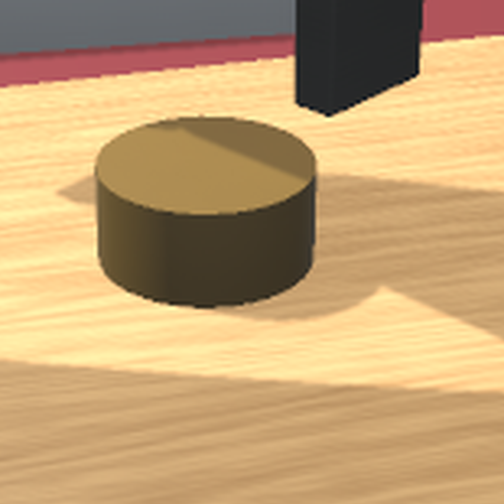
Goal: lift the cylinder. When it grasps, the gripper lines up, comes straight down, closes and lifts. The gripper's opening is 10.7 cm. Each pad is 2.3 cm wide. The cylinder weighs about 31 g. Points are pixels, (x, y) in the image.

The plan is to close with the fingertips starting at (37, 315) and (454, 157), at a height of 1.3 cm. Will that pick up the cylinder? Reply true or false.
true
